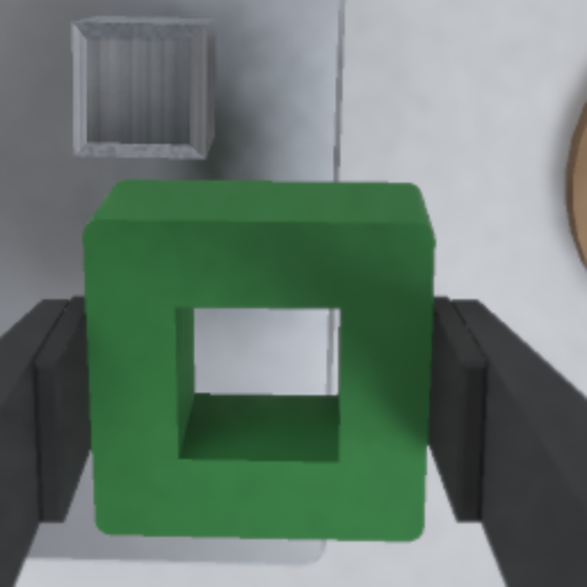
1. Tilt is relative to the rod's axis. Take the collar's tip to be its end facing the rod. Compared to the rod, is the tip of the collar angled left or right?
Right.
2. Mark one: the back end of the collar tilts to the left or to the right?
left
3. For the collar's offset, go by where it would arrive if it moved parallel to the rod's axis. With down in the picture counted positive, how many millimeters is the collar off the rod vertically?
27 mm
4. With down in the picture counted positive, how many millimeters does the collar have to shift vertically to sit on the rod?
-27 mm
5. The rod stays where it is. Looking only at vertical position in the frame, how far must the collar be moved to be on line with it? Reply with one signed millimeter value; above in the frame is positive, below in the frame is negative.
+27 mm
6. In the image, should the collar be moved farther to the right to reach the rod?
No
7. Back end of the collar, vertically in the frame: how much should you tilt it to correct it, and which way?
4°, up
